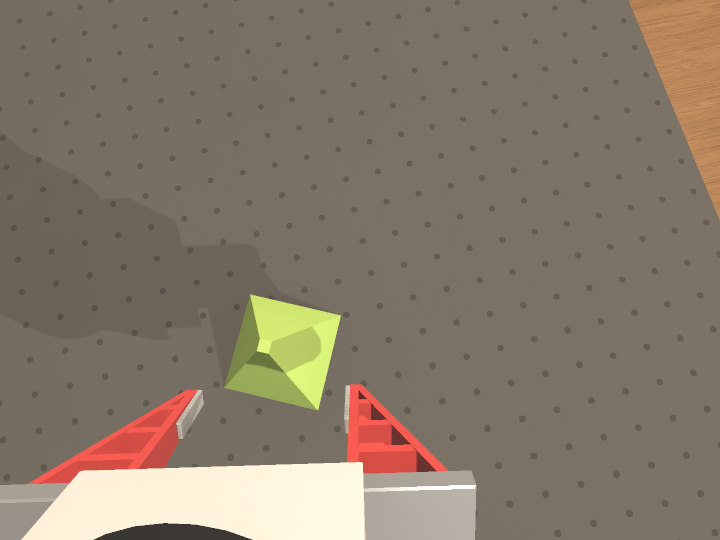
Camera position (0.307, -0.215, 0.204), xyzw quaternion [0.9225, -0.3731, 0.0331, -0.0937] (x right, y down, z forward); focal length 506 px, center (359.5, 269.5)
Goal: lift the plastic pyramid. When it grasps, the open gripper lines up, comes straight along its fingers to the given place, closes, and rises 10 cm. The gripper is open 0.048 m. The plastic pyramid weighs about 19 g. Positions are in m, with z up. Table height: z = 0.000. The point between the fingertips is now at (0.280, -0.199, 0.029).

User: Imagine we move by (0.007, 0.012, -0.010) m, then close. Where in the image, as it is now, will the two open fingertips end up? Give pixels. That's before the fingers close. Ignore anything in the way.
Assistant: (204, 356) and (337, 352)

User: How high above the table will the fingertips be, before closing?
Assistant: 0.020 m

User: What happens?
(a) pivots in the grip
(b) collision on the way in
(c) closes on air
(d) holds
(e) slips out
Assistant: d

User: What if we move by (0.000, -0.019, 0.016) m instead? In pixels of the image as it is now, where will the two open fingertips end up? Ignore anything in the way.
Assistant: (227, 445) and (387, 440)

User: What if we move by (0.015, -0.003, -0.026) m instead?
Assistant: (258, 370) and (380, 367)

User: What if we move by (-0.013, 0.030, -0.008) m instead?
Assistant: (127, 360) and (262, 356)

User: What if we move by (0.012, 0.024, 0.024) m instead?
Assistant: (158, 313) and (317, 307)

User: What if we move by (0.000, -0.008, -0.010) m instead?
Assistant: (226, 411) and (361, 407)
